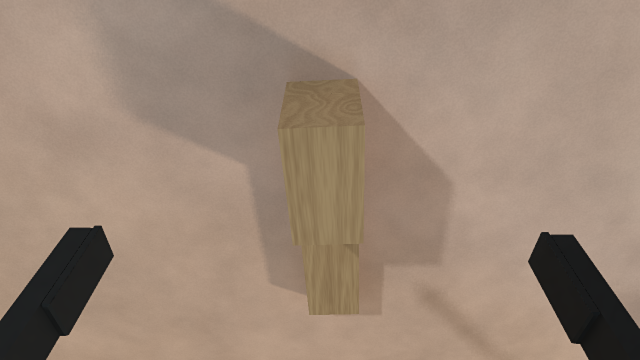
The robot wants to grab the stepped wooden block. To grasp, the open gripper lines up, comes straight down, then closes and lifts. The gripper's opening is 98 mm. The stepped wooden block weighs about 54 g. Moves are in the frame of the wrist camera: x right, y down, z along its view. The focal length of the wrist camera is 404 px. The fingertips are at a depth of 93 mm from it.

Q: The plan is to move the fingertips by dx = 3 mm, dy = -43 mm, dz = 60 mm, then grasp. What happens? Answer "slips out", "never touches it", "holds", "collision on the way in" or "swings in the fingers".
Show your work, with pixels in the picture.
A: Open fingertips: (199, 102) and (457, 105)
Their height above the table: 14 mm
Way in: clear.
The fingers overlap it by 25 mm from their tips.
Width at the pads: 28 mm
Once gripped, the pads press on it head-on.
Weight: about 54 g
Center of mass: (327, 200), 48 mm horizontally from the middle of where it's gripped
The pads can hold that.
Answer: holds

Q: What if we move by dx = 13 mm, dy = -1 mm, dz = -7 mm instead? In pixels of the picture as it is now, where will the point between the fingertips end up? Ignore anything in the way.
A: (382, 243)

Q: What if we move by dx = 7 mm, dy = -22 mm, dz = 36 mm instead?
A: (342, 156)

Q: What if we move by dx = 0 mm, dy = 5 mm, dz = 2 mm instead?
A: (320, 263)

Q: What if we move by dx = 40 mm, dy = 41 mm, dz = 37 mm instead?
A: (444, 352)

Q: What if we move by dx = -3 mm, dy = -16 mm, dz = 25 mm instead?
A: (311, 175)

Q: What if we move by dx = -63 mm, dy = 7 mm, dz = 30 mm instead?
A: (113, 251)

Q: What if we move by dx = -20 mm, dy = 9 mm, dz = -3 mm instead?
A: (230, 286)

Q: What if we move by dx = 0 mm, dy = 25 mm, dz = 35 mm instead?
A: (320, 306)
